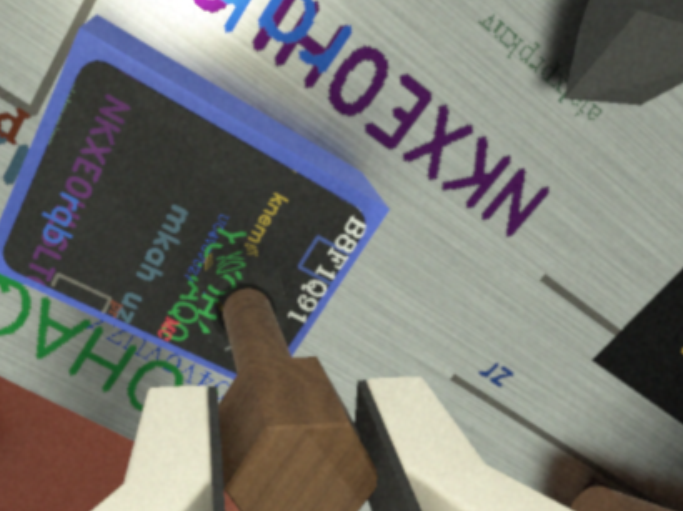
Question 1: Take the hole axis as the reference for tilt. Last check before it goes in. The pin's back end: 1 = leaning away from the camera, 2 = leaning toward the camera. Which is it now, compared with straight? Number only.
2
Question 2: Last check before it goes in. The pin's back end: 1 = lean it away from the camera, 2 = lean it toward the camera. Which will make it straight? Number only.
1
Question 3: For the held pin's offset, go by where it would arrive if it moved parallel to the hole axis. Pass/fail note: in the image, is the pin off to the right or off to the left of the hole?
Off to the right
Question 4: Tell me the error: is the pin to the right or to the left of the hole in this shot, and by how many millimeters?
To the right, 0.9 millimeters
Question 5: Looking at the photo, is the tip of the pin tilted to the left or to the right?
To the left.
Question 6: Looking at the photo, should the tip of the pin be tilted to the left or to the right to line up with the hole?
To the right.
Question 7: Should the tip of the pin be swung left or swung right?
It should be swung right.
